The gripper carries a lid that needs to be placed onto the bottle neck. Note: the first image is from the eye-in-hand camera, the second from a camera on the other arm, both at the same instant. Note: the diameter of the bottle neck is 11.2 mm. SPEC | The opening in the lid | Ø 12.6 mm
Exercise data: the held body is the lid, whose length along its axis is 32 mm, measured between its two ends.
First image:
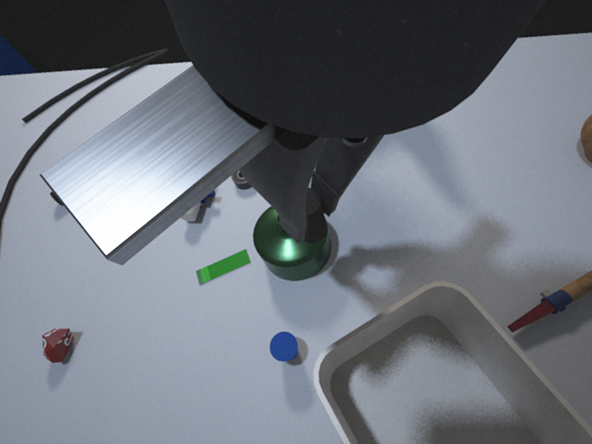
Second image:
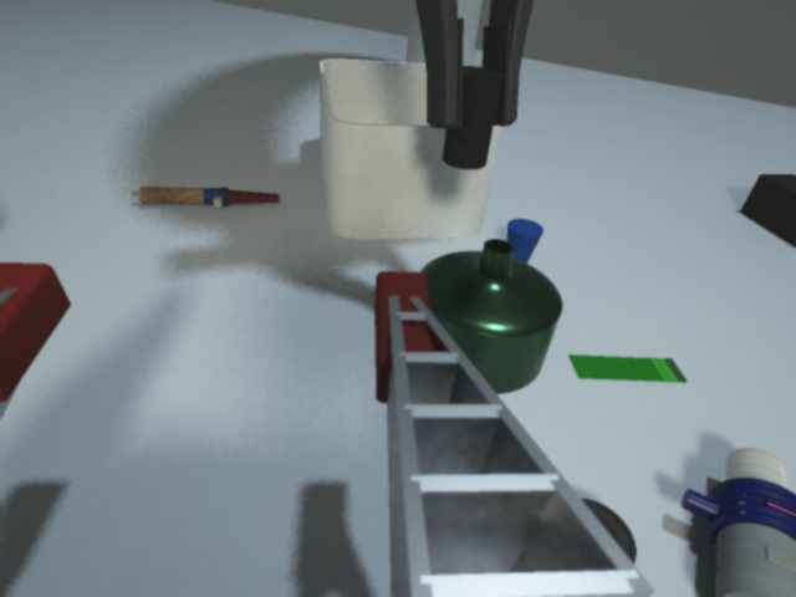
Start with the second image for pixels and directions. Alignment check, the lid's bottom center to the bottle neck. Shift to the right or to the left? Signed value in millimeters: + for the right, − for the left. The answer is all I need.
18.7

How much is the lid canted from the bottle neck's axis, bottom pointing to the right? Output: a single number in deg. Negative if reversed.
1

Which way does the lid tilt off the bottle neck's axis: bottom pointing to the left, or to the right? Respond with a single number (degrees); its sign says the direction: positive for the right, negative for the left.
1

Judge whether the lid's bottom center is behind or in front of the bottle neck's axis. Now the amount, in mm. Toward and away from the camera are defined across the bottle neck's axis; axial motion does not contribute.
24.6 mm behind
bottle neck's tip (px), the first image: (284, 218)
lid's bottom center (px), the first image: (312, 230)
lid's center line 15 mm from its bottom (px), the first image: (309, 217)
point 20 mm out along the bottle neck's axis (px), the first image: (277, 202)
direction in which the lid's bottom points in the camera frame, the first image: [0.18, 0.48, 0.86]
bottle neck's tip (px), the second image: (499, 246)
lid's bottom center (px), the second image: (464, 161)
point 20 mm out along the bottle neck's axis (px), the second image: (511, 194)
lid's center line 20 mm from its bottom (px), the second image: (472, 107)
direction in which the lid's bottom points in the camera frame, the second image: [-0.07, 0.81, 0.59]
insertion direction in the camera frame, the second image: [-0.08, 0.80, 0.59]
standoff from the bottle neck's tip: 19.7 mm
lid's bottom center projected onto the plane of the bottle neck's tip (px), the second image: (456, 208)
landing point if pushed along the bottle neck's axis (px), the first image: (316, 244)

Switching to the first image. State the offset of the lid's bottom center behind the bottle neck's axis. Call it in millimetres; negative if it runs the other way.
-27.4
